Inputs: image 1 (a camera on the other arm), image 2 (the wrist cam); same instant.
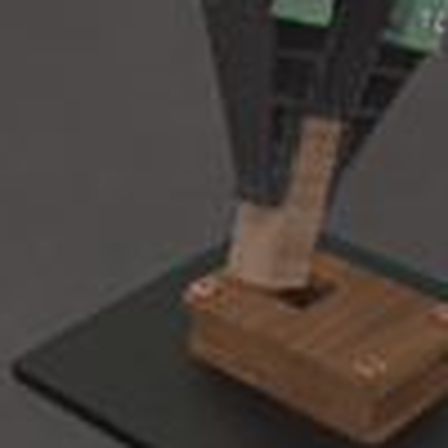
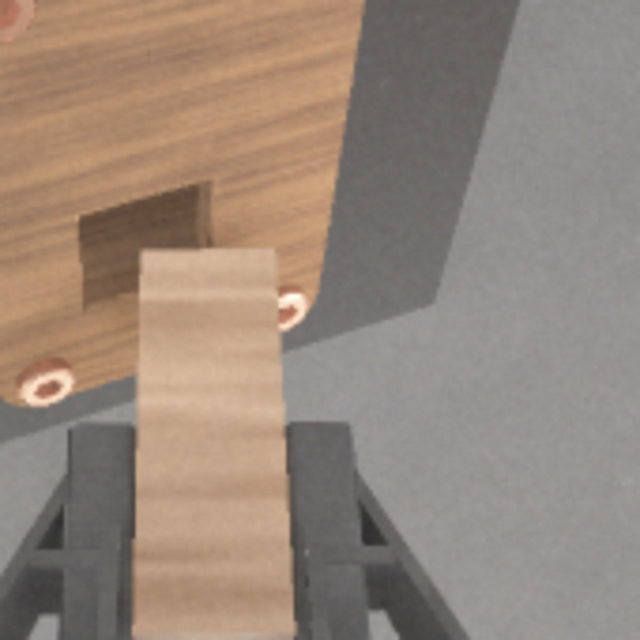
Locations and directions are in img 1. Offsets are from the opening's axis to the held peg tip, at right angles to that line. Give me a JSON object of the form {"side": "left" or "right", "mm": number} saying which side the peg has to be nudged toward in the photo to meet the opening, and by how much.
{"side": "right", "mm": 8.9}
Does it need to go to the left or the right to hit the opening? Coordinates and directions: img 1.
right
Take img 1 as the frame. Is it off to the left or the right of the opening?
left
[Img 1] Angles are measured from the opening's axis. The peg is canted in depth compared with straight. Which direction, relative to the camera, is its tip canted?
Toward the camera
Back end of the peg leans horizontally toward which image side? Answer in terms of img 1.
Right
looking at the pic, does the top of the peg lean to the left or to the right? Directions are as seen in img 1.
right
